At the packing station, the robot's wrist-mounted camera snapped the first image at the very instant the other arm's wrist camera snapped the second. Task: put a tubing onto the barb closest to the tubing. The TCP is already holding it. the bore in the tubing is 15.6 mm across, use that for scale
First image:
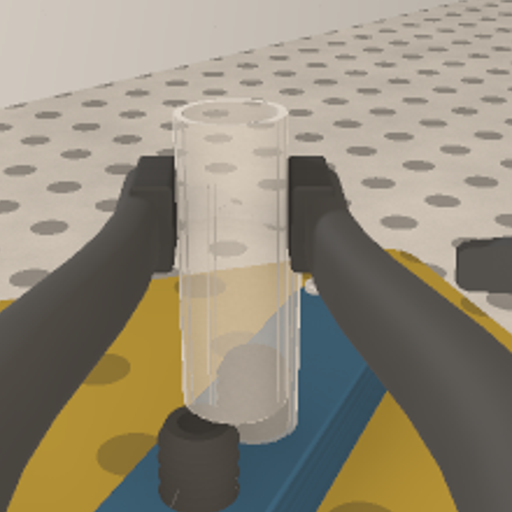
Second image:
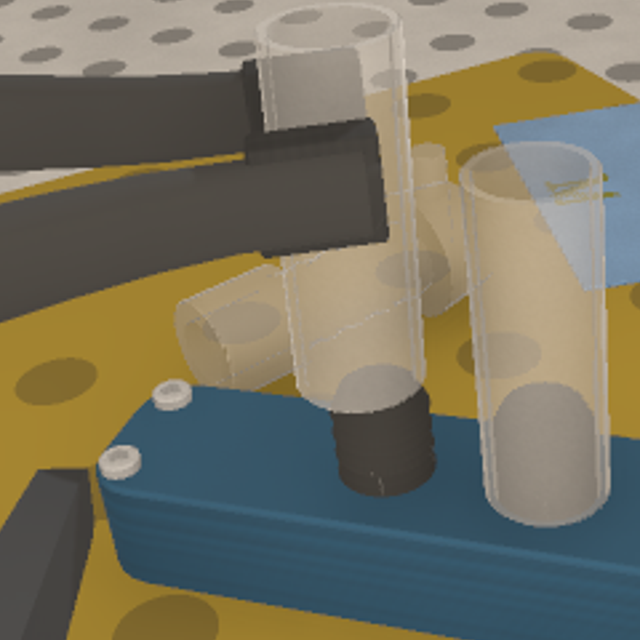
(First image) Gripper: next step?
Shift the tubing 6.7 mm to the left and 2.5 mm further from the camera. Then push it straight on.
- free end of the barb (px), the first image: [198, 421]
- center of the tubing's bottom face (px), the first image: [235, 396]
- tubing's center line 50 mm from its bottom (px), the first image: [230, 121]
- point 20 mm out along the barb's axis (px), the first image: [196, 323]
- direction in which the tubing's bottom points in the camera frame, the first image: [0.02, 0.94, 0.33]
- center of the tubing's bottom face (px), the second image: [360, 377]
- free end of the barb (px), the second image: [377, 386]
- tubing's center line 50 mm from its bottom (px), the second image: [329, 37]
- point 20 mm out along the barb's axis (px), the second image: [362, 269]
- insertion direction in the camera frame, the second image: [0.10, 0.86, 0.49]
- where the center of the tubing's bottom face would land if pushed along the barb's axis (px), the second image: [365, 415]
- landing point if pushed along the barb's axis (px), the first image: [235, 429]
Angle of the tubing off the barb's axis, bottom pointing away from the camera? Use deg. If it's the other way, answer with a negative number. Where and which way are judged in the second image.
-1
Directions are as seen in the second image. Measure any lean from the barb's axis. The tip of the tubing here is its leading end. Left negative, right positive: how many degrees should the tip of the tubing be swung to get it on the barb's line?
2°
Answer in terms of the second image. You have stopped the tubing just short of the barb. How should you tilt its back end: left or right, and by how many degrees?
Left, 2°
